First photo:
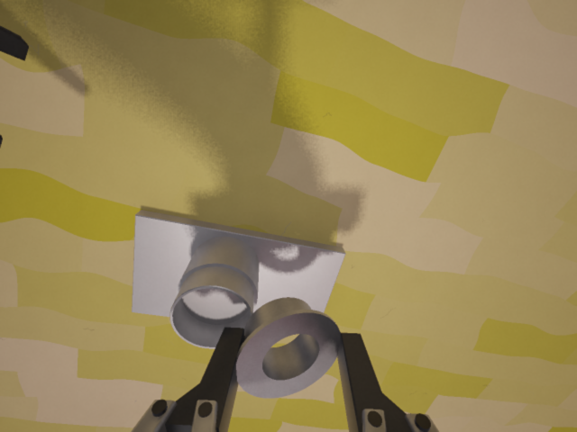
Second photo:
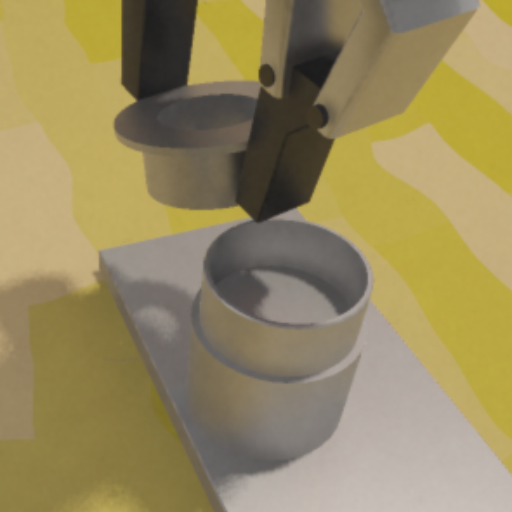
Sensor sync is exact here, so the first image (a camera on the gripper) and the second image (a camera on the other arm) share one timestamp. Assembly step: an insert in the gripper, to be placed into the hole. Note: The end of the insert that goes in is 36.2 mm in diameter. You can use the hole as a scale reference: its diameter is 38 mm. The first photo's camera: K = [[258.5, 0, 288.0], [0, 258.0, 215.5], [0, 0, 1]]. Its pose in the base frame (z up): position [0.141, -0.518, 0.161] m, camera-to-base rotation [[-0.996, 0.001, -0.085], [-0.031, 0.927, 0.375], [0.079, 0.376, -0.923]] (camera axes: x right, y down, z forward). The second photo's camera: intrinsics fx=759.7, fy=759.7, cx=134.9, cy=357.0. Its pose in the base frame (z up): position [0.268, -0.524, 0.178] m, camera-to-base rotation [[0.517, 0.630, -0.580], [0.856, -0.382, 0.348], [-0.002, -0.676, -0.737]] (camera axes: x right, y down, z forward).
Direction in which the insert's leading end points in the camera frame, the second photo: [0.13, 0.81, 0.58]
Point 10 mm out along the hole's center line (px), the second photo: (294, 235)
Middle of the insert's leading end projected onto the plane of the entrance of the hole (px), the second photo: (213, 194)
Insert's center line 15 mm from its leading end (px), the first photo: (289, 351)
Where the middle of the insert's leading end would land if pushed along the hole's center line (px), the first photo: (279, 320)
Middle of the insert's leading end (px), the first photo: (279, 327)
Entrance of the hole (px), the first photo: (211, 319)
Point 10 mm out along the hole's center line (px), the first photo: (207, 335)
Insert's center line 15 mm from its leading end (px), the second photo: (210, 123)
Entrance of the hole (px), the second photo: (287, 268)
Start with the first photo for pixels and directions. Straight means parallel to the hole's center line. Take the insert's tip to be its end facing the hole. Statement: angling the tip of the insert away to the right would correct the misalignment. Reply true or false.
true
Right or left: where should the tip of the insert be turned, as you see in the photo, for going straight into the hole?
right
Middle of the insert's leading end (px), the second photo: (214, 179)
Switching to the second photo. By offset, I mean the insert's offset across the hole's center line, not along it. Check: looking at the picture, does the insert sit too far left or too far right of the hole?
Too far left
